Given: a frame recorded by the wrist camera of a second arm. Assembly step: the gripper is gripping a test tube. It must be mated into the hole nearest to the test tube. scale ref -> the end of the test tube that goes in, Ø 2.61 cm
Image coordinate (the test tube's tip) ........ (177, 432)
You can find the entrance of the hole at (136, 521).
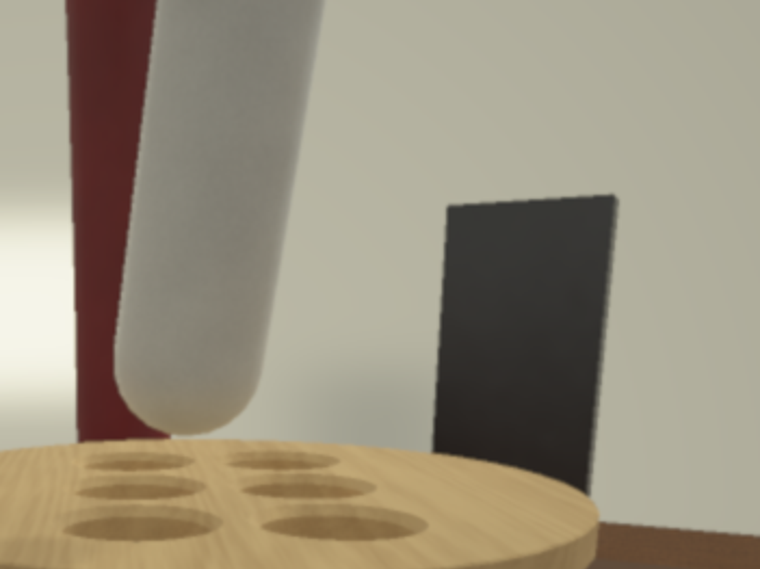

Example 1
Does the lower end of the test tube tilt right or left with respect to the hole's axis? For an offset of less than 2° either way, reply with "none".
left
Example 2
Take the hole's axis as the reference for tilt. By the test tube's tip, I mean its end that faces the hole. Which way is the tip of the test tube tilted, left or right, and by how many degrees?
Left, 8 degrees
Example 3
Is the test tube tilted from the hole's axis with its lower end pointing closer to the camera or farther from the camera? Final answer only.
farther
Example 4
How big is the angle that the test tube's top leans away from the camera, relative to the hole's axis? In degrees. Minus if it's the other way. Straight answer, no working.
-5
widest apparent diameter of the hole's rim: 150 px
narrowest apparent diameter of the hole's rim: 32 px
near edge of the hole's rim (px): (134, 538)
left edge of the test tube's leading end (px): (163, 430)
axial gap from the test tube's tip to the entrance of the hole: 15.8 mm
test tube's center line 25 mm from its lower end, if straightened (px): (178, 289)
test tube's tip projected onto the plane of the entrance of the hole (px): (177, 518)
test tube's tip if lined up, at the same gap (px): (135, 434)
